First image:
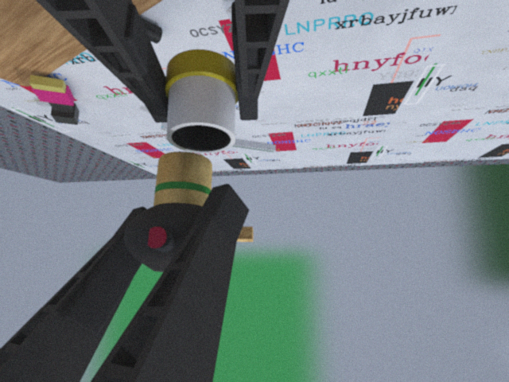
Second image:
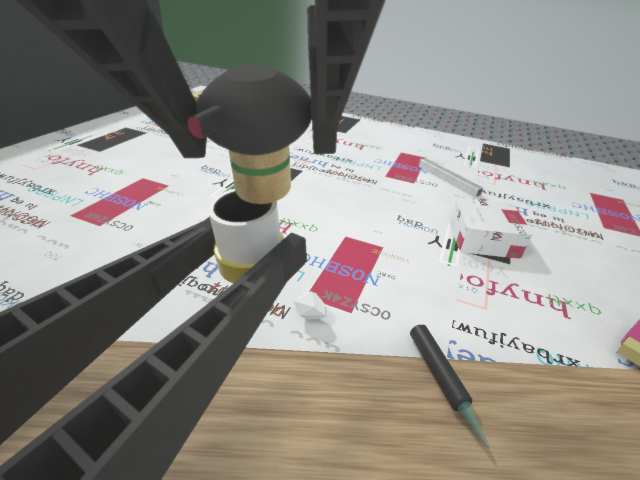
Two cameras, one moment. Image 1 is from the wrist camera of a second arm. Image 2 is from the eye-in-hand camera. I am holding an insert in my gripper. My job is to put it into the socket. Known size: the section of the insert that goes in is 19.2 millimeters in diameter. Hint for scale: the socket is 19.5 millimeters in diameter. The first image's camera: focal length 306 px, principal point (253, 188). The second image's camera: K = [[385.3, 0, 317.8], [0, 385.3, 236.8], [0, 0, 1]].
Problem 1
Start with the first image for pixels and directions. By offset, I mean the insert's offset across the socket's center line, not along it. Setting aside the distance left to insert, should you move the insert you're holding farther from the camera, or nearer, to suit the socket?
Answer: Nearer

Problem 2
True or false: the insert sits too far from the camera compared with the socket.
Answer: True

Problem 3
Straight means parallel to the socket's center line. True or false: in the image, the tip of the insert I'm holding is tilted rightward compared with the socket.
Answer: True

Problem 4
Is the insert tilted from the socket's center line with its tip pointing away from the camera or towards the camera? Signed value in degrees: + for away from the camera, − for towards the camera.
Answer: 0
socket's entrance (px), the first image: (201, 139)
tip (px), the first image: (186, 161)
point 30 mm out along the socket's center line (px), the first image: (199, 223)
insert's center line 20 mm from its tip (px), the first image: (181, 215)
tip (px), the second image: (263, 188)
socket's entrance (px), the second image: (242, 205)
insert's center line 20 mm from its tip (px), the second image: (257, 134)
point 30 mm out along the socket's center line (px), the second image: (229, 123)
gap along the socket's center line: 6 mm
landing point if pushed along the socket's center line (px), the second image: (265, 203)
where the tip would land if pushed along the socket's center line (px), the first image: (186, 145)

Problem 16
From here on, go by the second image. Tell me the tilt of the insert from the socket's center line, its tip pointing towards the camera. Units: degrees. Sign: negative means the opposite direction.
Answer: -2

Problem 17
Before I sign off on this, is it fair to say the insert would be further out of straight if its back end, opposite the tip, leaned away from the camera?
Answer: No
